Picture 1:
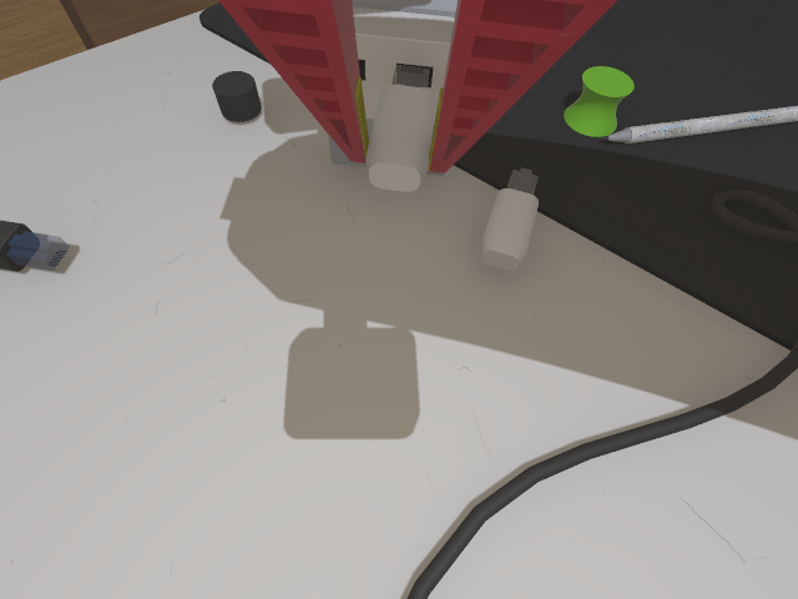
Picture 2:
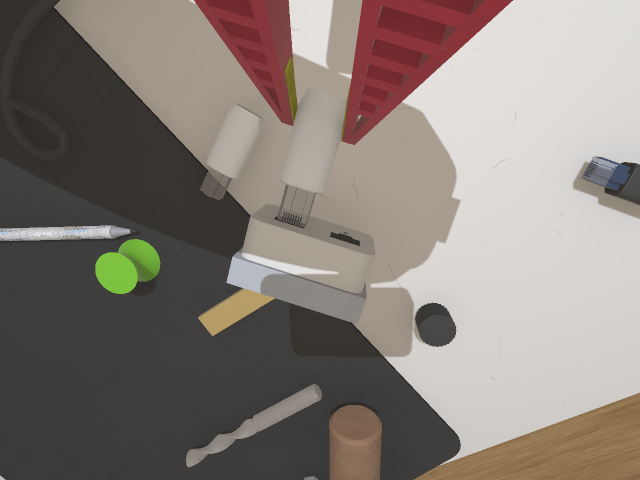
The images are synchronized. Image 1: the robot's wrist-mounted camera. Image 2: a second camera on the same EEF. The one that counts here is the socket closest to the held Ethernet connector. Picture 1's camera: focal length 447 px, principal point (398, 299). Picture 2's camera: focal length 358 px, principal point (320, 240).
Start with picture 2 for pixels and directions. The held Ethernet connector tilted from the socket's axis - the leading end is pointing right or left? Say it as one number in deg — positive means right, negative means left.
0
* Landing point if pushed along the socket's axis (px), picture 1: (412, 75)
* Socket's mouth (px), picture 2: (290, 221)
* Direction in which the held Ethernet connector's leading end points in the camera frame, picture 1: [0.12, -0.85, 0.52]
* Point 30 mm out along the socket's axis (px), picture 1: (404, 132)
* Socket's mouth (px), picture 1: (414, 75)
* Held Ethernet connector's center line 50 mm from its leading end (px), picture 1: (394, 177)
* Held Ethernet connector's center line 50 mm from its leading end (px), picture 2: (327, 95)
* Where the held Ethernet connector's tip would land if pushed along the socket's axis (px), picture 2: (292, 222)
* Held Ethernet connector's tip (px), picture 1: (412, 75)

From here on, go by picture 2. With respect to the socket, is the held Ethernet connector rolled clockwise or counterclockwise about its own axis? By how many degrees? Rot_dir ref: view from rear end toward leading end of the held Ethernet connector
Clockwise, 1 deg
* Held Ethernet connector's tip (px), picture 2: (292, 221)
